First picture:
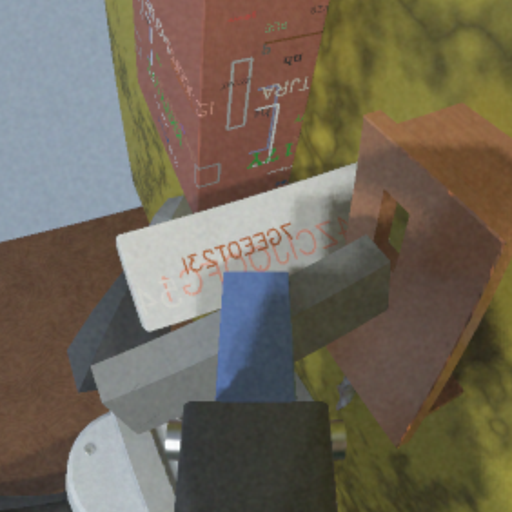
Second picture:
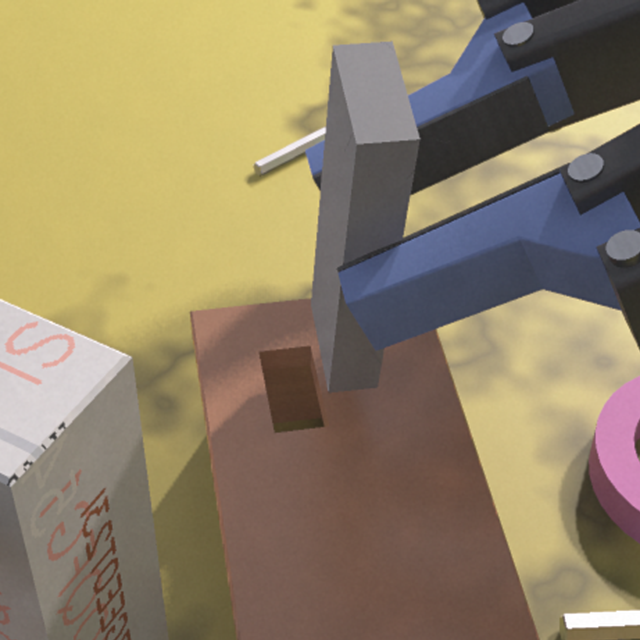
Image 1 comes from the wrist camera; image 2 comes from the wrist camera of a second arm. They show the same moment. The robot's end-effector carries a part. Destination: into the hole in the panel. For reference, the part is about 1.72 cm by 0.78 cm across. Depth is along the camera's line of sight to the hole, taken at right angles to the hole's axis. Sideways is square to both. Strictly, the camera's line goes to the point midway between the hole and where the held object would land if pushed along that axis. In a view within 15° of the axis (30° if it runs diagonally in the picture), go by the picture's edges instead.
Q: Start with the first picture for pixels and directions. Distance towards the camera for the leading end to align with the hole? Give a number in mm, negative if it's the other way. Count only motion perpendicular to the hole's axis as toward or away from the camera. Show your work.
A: The first picture: leading end at [377, 273], hole at [389, 232]
The second picture: leading end at [343, 344], hole at [293, 388]
Let g be the gap along the axis, d the offset away from the first picture's camera, and s the offset downward in the first picture
s ≈ 6.8 mm
In the first picture it looks 5.1 mm out along the axis: 0.86 g + 0.51 d - 0.02 s = 5.1
In the second picture it looks 6.7 mm out along the axis: 0.68 g - 0.67 d - 0.31 s = 6.7
Solving: g = 8.7 mm, d = -4.3 mm
=> -4.3
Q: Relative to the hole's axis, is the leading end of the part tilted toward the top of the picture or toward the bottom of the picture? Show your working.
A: Leading end at [377, 273]
50 mm back along its center line: [139, 392]
If it were straight, that would be at [125, 367]
The difference has a component of 30.9 px toward the bottom of the picture
At about 5.59 px/mm, that's 30.9 / 5.59 = 5.5 mm
Its tail end leans asin(5.5 / 50) = 6° that way, so its leading end points toward the top of the picture
=> up
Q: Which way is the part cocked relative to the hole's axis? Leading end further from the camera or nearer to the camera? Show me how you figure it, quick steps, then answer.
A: If it were straight, the part would be seen about 62° from end-on
It's seen about 71° from end-on
Its tail end leans 71 - 62 = 9° further from the camera, so its leading end points nearer to the camera
=> nearer
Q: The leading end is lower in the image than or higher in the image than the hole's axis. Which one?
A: lower
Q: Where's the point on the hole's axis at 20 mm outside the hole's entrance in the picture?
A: [306, 266]
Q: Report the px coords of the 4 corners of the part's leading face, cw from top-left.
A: [366, 234], [390, 261], [387, 309], [366, 283]
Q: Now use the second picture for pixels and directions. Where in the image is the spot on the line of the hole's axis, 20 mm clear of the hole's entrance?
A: [292, 297]
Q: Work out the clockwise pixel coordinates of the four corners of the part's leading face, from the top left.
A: [310, 303], [358, 299], [377, 387], [328, 393]
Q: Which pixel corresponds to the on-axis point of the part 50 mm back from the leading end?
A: [371, 120]
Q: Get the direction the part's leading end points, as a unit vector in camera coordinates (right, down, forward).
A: [-0.07, 0.57, 0.82]
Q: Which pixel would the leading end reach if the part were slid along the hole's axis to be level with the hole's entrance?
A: [342, 382]
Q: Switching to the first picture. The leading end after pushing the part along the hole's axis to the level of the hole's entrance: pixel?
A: [412, 257]
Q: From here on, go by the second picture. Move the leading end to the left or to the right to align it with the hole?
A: left
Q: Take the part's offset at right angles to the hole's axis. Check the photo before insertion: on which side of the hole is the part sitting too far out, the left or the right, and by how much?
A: The right, 8.0 mm
